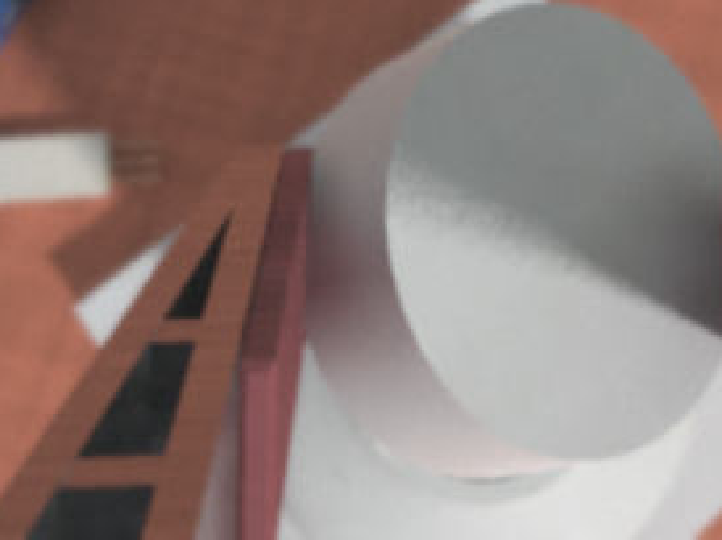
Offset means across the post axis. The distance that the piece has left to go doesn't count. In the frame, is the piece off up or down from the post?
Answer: up
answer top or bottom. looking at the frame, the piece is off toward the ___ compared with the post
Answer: top
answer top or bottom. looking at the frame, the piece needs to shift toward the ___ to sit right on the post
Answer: bottom
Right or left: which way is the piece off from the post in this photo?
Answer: It's off to the left.
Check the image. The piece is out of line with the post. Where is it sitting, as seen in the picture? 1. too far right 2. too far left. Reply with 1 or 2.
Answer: 2
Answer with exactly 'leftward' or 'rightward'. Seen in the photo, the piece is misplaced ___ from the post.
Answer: leftward
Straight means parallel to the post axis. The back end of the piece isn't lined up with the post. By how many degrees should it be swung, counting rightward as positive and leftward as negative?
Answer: -31°
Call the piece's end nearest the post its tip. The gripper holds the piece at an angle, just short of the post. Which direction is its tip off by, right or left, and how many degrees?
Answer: Left, 31 degrees
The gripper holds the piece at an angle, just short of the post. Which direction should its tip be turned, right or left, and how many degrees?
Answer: Right, 31 degrees
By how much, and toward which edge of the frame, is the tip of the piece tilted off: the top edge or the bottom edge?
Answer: 7° toward the bottom edge
